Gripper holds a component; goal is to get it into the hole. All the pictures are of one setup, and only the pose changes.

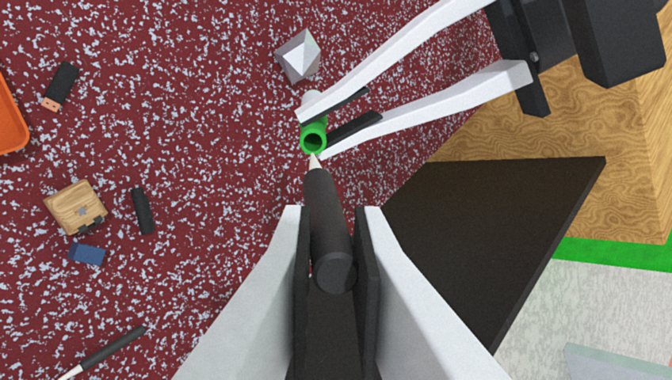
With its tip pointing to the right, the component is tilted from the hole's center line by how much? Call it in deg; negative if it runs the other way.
-3
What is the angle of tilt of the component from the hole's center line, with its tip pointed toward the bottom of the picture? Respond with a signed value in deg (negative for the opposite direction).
0

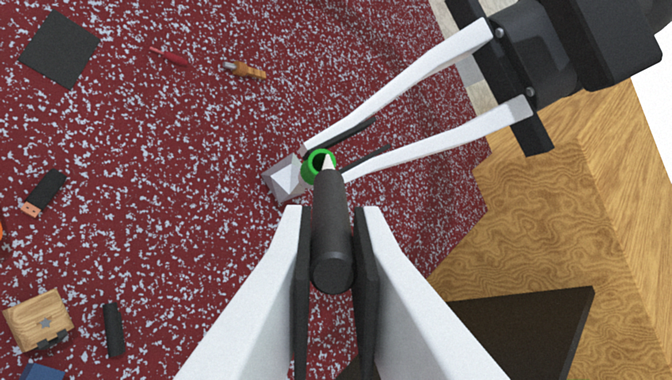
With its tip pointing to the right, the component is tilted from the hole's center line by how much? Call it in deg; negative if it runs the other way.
4
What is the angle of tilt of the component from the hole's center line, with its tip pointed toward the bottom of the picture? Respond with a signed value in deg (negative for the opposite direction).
-20

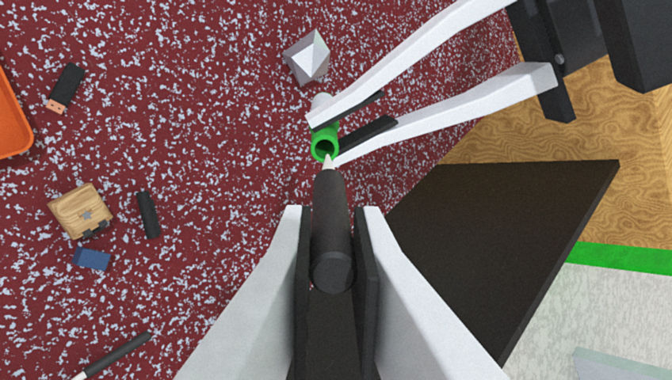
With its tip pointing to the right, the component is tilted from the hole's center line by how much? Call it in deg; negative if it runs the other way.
0
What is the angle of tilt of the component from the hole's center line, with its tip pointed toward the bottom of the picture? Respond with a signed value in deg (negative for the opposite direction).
0

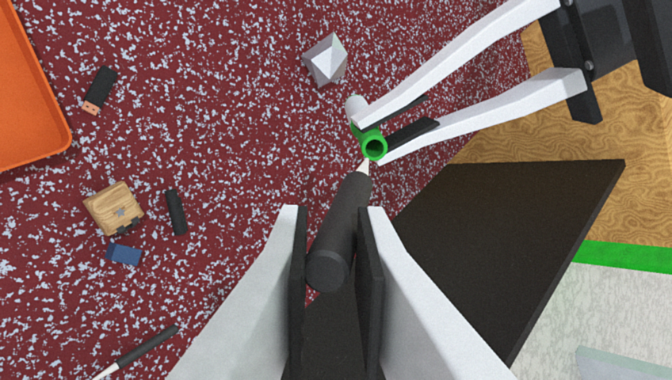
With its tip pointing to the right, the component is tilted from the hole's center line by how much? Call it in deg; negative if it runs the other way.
10
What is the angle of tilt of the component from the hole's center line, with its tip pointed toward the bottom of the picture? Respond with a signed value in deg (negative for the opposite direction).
1

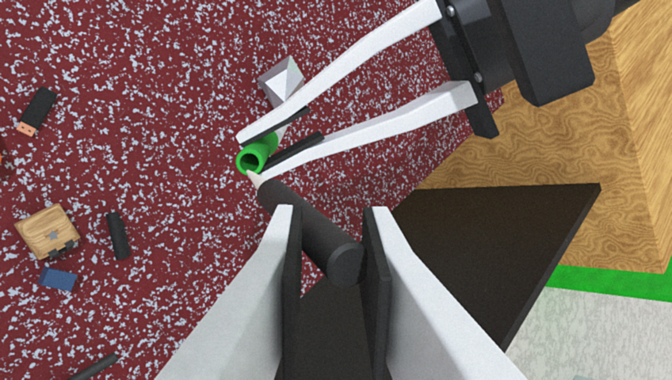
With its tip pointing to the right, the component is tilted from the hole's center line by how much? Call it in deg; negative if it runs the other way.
-21
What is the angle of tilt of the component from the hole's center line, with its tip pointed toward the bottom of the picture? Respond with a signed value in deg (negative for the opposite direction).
0

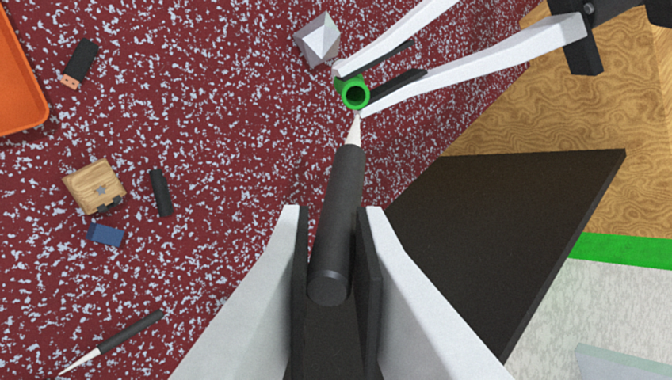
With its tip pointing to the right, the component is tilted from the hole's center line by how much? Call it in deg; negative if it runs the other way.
8
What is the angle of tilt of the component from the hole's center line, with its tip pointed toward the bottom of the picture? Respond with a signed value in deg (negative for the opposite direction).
-12
